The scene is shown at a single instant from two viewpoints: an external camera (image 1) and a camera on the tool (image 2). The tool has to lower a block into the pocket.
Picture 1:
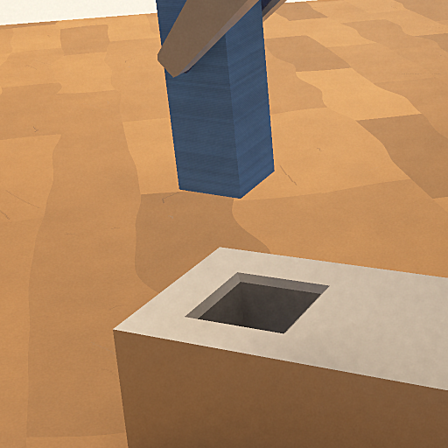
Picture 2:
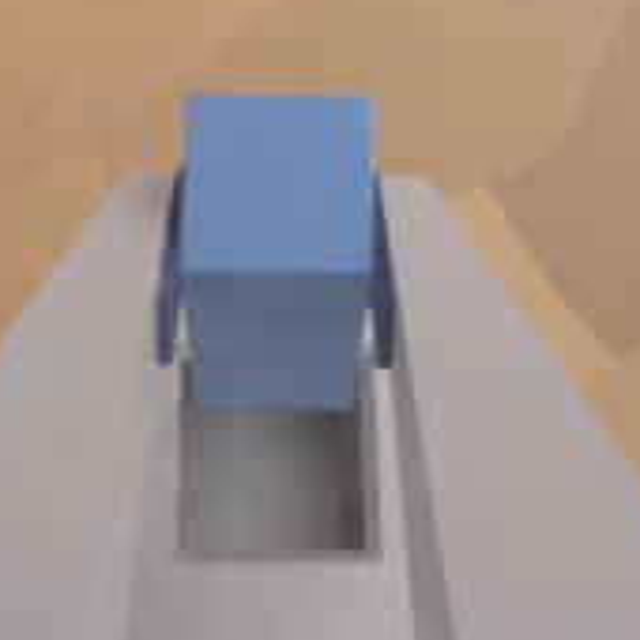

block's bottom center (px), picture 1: (227, 180)
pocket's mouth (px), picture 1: (259, 300)
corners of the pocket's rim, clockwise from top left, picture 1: (194, 314), (240, 275), (321, 287), (281, 329)
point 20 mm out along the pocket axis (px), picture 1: (253, 226)
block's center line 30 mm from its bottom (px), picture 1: (215, 59)
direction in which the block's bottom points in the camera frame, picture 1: [0.05, 0.92, 0.40]
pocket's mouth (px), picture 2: (272, 449)
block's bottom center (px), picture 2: (274, 333)
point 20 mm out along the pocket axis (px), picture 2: (285, 407)
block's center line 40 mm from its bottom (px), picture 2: (276, 209)
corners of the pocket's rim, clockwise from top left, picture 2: (180, 355), (360, 358), (367, 547), (177, 546)
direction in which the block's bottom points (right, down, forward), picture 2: [0.00, 0.51, 0.86]
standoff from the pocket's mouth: 32 mm
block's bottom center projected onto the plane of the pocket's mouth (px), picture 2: (254, 409)
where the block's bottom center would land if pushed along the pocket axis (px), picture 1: (237, 301)
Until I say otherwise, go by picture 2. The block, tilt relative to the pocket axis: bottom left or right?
right
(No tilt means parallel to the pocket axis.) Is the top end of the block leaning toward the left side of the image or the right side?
Left side
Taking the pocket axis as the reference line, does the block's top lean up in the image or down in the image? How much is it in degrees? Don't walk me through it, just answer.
down, 1.3°
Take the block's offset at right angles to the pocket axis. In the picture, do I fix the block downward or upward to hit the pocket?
Fix it downward in the picture.
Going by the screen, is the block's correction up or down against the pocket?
The correction is down on the screen.
